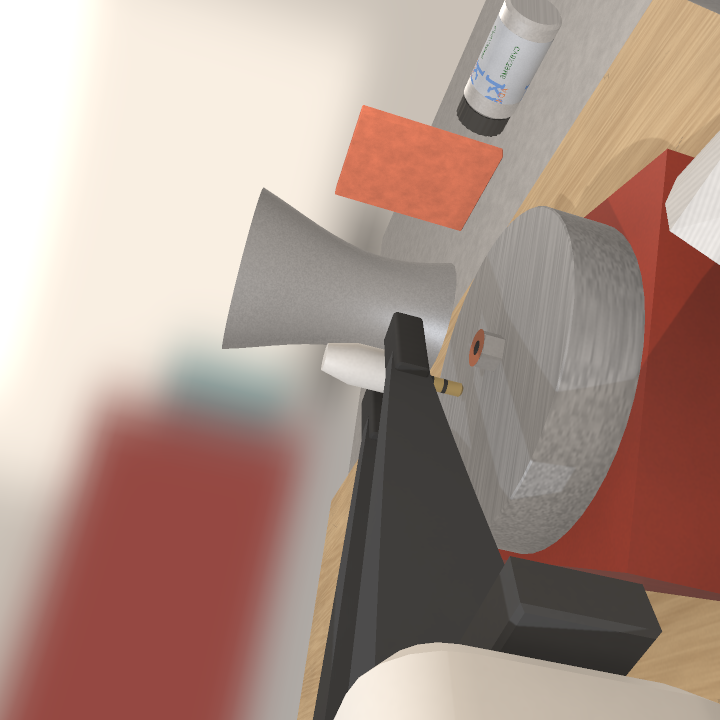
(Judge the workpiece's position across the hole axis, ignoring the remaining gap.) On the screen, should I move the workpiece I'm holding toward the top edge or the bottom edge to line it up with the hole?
top
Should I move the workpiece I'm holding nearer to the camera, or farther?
I should move it farther.
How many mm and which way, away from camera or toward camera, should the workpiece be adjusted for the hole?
2.4 mm away from the camera.
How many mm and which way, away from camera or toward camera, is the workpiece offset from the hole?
2.4 mm toward the camera.
